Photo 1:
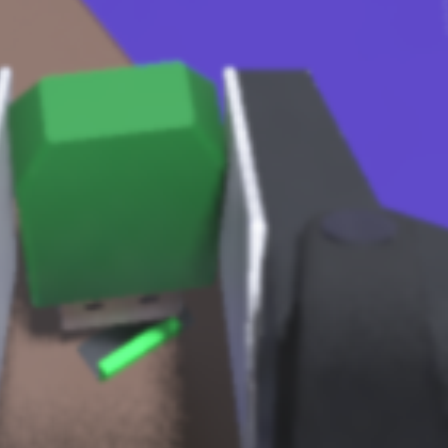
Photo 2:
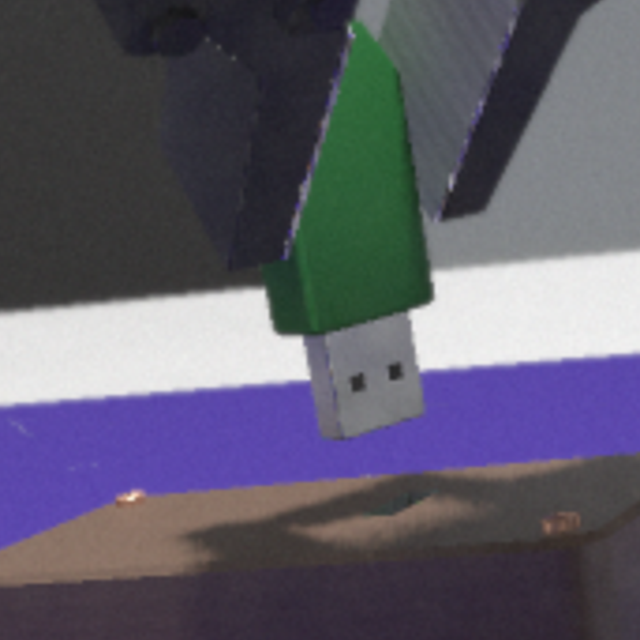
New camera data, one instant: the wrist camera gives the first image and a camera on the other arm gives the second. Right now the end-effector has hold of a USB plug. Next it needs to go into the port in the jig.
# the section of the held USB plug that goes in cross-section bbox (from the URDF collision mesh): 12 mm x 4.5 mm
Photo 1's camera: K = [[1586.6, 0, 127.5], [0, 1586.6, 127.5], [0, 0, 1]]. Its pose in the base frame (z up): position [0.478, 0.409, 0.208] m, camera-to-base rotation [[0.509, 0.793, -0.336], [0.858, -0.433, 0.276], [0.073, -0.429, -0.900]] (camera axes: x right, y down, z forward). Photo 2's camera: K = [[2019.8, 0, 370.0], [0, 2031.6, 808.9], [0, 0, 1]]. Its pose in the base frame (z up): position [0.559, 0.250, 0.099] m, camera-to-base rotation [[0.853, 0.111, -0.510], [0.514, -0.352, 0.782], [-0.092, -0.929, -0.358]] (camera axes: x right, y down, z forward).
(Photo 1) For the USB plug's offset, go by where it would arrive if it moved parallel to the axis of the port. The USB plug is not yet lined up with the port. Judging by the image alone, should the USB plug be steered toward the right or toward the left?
Toward the right
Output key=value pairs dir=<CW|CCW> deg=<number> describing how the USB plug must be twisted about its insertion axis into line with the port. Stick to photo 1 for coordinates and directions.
dir=CCW deg=27
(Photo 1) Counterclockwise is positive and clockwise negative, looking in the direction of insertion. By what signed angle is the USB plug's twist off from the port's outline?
-27°
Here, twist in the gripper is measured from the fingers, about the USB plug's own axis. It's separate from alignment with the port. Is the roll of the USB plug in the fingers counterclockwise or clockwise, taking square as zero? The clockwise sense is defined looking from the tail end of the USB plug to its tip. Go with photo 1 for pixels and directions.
Counterclockwise
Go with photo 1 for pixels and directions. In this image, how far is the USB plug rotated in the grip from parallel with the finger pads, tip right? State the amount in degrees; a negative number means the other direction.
0
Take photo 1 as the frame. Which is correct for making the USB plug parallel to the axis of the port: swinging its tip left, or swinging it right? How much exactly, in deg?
Left, 1 degree
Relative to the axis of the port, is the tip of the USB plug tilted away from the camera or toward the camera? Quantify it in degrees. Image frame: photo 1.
Away, 2 degrees
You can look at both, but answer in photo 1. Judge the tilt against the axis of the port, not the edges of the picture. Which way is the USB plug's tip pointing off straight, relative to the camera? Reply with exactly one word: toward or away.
away
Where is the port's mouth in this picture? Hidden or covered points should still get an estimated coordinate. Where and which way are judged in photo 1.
(136, 334)
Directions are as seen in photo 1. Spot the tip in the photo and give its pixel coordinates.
(119, 302)
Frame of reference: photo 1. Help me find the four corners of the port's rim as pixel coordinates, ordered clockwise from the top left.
(74, 347), (170, 287), (197, 322), (100, 384)
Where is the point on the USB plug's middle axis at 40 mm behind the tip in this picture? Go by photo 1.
(116, 115)
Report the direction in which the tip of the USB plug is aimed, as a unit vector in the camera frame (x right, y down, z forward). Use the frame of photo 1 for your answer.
[0.00, 0.46, 0.89]
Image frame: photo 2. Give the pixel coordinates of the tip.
(374, 426)
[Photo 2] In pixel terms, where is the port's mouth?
(401, 503)
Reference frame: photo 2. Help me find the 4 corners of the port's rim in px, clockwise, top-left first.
(358, 517), (406, 492), (442, 489), (395, 514)
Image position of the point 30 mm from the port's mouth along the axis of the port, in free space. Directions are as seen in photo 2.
(355, 235)
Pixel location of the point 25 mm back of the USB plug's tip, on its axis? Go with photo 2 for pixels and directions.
(334, 199)
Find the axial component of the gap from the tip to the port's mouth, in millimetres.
9.3 mm
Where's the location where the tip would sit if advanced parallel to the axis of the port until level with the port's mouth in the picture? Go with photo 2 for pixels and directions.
(387, 507)
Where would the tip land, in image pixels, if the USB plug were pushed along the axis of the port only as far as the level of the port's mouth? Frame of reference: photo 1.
(117, 338)
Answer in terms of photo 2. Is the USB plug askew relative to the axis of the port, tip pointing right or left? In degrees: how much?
0 degrees
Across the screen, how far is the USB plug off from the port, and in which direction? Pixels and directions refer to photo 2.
1.6 mm to the left
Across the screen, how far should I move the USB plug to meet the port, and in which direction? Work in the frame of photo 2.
1.6 mm to the right
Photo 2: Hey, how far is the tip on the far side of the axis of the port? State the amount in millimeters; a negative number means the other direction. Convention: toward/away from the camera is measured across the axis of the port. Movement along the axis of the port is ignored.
-1.2
